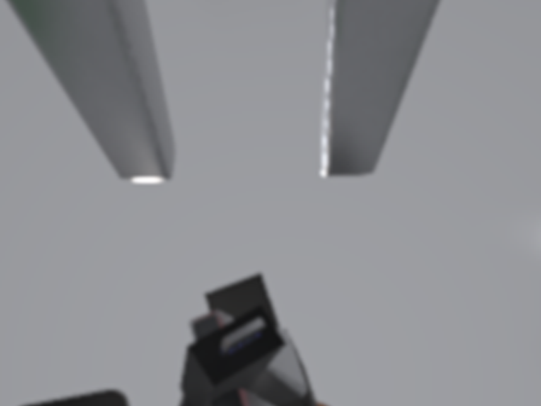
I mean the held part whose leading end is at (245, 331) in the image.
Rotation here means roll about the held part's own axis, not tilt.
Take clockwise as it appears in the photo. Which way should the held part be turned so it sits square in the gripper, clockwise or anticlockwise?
Clockwise
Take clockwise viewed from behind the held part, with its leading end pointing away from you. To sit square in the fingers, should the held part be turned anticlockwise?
Yes
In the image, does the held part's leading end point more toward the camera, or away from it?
Toward
